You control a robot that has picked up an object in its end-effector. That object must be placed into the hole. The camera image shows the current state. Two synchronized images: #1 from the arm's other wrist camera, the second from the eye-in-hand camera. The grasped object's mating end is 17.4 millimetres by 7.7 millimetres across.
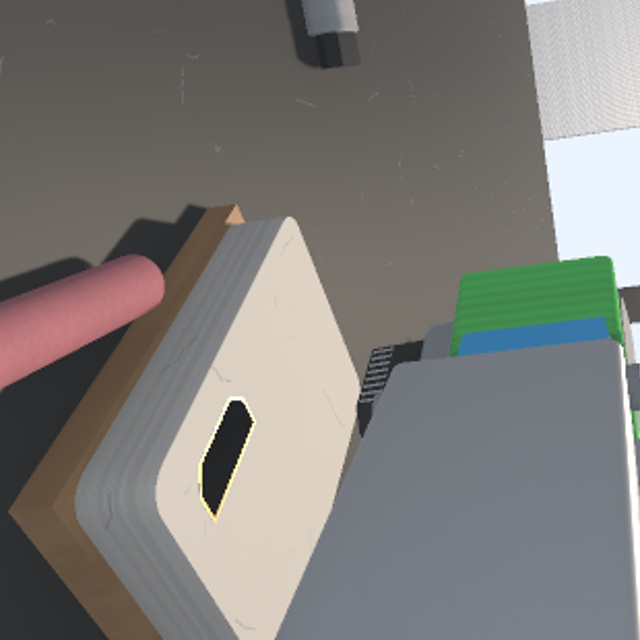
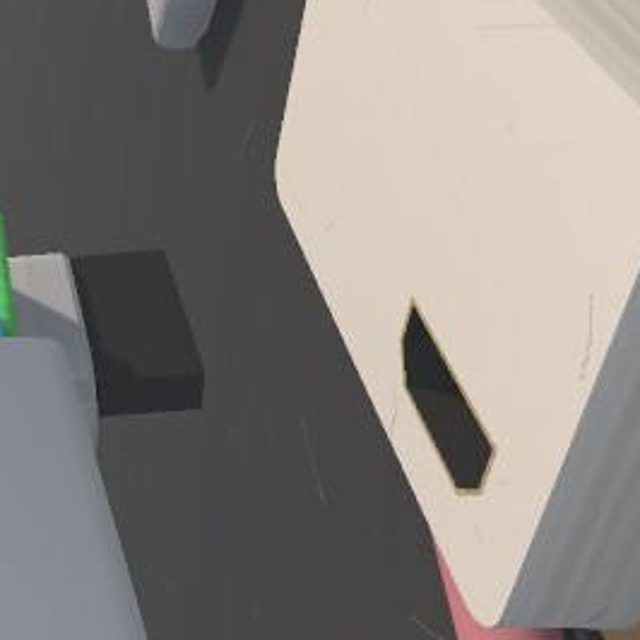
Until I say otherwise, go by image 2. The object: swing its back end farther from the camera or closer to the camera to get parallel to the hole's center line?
closer
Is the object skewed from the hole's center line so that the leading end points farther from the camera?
no
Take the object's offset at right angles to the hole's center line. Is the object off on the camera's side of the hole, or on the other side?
the other side
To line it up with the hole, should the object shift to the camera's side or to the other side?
the camera's side
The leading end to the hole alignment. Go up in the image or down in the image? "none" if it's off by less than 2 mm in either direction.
down
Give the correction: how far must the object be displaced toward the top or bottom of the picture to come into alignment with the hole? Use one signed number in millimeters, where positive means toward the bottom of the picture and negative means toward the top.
+6 mm
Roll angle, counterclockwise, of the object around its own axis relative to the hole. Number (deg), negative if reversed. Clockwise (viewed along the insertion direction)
0
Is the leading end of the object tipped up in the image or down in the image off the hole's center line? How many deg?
up, 5°
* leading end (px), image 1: (372, 393)
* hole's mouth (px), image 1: (225, 449)
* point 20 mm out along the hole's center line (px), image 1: (350, 436)
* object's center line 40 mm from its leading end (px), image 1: (617, 350)
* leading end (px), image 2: (183, 336)
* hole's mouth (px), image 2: (440, 403)
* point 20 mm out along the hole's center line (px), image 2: (221, 402)
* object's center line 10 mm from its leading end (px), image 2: (80, 344)
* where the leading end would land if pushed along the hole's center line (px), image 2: (406, 336)
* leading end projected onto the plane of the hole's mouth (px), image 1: (244, 408)
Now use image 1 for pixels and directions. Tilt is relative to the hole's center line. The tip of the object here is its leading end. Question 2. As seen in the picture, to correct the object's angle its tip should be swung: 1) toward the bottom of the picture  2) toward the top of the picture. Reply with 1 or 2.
2
